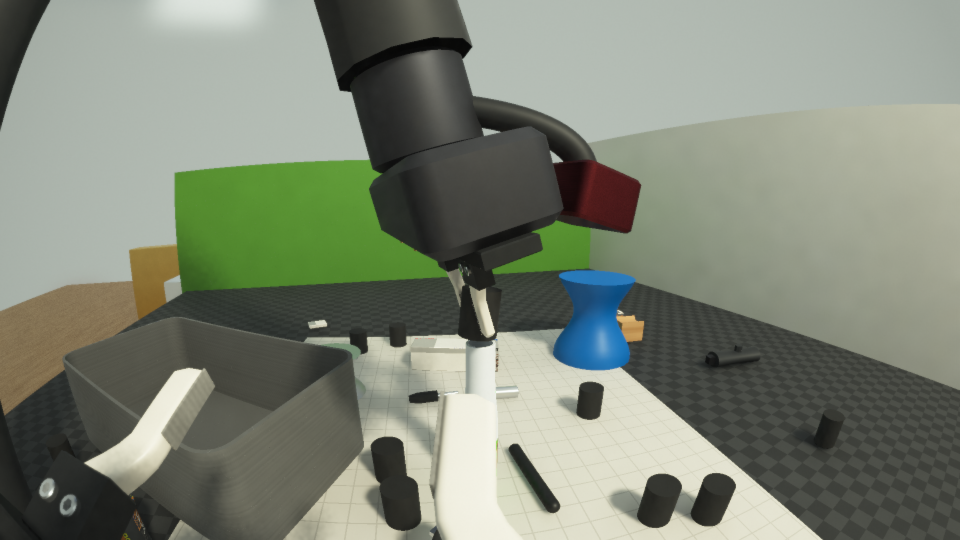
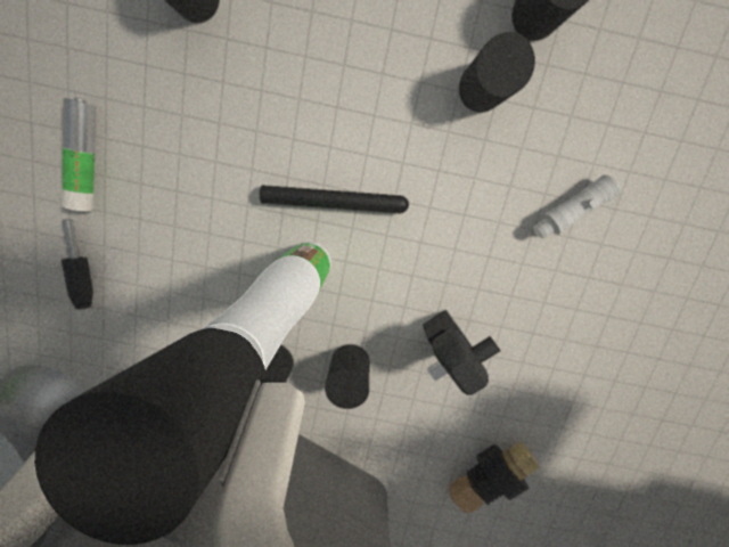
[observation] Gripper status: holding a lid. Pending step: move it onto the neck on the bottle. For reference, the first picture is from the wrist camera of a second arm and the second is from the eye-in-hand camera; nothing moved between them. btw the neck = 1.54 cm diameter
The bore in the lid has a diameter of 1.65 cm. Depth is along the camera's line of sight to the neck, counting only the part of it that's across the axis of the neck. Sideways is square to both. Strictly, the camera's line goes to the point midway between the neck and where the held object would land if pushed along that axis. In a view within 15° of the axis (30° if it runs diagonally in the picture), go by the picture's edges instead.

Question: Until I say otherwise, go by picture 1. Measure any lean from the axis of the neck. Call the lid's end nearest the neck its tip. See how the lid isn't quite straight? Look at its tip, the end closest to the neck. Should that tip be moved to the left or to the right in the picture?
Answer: Right

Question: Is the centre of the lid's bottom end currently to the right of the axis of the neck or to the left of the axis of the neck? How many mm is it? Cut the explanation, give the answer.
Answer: left, 1.8 mm

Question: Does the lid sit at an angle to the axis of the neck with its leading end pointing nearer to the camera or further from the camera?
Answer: nearer

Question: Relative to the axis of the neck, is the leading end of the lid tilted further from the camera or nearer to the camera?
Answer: nearer
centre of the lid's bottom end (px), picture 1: (477, 335)
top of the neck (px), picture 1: (480, 342)
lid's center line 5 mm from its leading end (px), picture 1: (478, 326)
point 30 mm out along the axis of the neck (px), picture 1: (480, 284)
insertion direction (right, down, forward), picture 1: [0.00, 0.98, 0.18]
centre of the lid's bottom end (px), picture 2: (216, 378)
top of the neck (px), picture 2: (226, 359)
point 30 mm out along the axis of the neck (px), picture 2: (111, 492)
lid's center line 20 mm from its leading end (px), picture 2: (141, 447)
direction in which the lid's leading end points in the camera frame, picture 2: [0.04, -0.13, 0.99]
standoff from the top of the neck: 3.9 mm
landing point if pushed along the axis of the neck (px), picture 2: (225, 367)
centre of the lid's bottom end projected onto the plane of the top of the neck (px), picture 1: (477, 342)

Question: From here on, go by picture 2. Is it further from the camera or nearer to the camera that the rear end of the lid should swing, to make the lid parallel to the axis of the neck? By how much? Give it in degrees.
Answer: further, 4°

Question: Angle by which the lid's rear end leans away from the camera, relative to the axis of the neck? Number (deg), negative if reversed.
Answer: -4
